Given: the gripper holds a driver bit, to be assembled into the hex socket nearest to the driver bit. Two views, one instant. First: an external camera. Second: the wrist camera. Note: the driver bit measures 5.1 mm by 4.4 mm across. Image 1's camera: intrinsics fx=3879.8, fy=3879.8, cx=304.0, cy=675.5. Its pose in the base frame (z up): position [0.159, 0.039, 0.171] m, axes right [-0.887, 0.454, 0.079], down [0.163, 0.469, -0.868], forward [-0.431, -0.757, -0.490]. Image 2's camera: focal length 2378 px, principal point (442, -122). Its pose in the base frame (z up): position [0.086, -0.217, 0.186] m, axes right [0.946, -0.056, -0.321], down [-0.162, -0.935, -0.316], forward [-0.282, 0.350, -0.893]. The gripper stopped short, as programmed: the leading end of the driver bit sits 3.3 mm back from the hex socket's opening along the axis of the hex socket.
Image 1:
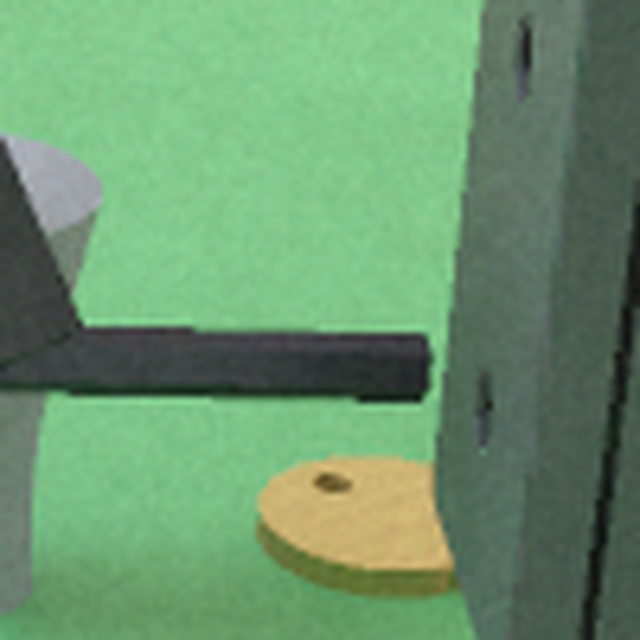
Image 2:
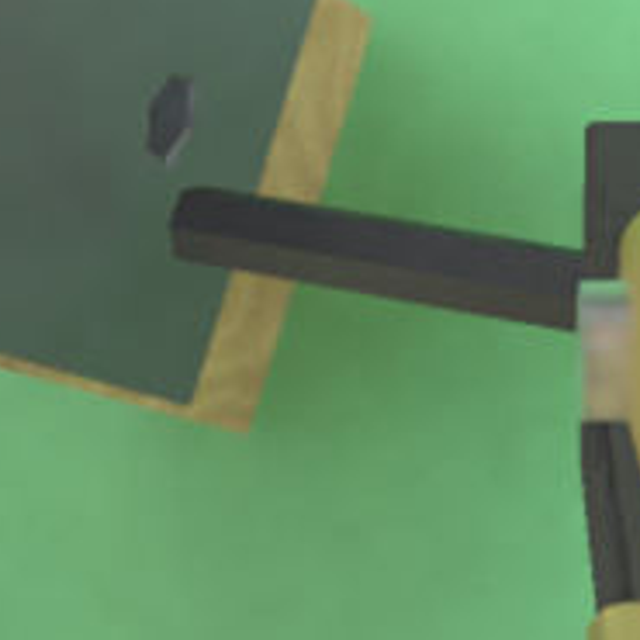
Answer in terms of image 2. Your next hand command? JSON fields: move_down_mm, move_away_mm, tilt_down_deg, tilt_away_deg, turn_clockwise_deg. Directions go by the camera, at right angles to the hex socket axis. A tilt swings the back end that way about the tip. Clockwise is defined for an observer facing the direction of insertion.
{"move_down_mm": -6.0, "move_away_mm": 0.8, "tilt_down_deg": 4, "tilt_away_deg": 2, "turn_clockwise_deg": 18}
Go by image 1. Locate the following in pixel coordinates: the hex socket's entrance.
(483, 408)
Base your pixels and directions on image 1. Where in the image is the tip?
(426, 368)
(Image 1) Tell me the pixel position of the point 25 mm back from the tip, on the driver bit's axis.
(91, 360)
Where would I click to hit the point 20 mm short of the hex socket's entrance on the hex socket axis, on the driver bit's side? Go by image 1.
(208, 402)
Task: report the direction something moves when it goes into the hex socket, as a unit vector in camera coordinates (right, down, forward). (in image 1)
[0.99, 0.01, 0.14]
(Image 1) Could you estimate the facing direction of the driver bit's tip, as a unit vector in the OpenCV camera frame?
[0.98, 0.01, 0.22]
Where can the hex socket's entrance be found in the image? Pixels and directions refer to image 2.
(172, 119)
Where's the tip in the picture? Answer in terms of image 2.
(186, 221)
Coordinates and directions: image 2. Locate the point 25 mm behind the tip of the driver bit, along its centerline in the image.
(555, 286)
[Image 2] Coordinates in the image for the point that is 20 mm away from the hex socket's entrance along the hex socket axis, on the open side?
(454, 189)
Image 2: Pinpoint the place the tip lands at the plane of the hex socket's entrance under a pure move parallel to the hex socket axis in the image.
(141, 209)
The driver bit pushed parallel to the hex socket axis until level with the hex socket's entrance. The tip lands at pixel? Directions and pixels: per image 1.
(470, 369)
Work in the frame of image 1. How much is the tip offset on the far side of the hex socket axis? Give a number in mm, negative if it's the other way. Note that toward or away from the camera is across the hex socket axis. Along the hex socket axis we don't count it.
+5
